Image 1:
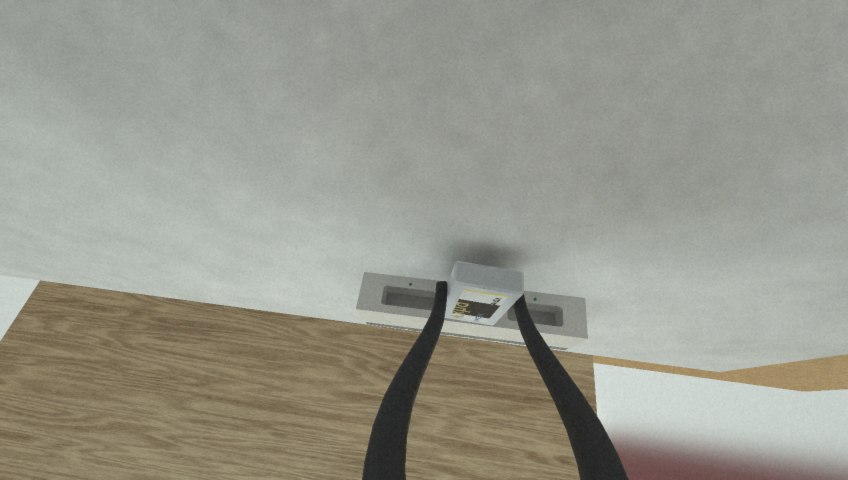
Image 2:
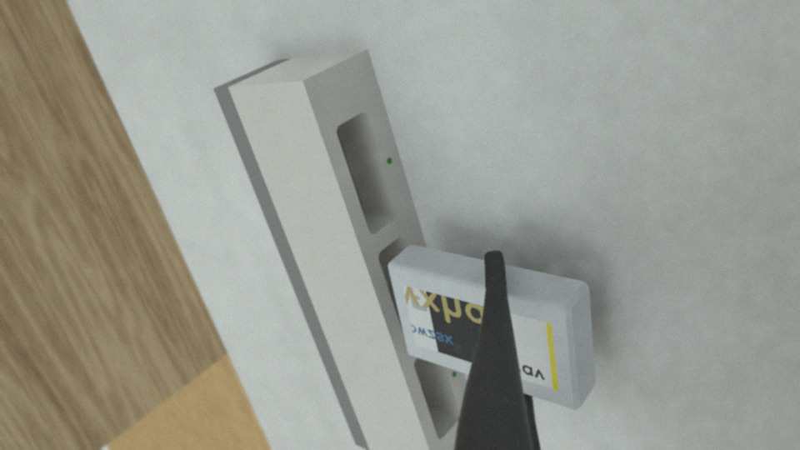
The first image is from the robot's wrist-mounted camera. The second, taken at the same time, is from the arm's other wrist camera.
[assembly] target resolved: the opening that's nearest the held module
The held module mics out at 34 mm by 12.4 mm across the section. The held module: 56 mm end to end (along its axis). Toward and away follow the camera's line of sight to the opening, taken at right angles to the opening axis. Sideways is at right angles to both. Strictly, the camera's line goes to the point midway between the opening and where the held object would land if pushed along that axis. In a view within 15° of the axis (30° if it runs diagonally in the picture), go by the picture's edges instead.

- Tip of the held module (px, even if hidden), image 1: (467, 312)
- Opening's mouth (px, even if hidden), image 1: (470, 305)
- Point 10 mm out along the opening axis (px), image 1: (472, 301)
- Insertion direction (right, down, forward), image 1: [0.03, 0.45, 0.89]
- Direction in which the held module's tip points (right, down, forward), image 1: [-0.08, 0.48, 0.87]
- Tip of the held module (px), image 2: (407, 300)
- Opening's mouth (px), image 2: (405, 290)
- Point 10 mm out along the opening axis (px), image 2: (429, 296)
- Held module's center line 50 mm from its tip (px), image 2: (562, 342)
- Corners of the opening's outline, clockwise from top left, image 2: (376, 254), (403, 233), (432, 324), (407, 347)
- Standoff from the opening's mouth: 7.3 mm
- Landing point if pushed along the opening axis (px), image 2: (390, 296)
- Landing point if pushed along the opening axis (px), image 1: (466, 315)
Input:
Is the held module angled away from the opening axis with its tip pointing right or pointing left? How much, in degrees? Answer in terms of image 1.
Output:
Left, 5°
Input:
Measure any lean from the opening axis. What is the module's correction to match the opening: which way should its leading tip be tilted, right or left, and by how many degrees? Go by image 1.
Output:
Right, 5 degrees
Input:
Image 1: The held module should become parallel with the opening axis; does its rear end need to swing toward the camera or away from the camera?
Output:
Toward
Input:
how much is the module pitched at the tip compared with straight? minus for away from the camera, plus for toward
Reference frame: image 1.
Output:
+5°
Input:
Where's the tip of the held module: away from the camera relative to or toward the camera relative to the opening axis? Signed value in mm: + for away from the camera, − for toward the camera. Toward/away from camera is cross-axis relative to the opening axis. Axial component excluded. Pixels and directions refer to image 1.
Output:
-7.0
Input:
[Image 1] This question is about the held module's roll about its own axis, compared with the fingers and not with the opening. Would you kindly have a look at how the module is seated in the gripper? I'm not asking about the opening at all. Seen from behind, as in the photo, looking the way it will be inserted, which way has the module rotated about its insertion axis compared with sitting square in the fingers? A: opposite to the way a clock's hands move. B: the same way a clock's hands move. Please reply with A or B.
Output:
B
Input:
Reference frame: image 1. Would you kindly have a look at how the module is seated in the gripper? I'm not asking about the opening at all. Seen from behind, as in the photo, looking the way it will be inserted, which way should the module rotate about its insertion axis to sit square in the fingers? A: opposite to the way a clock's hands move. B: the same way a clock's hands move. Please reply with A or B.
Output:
A
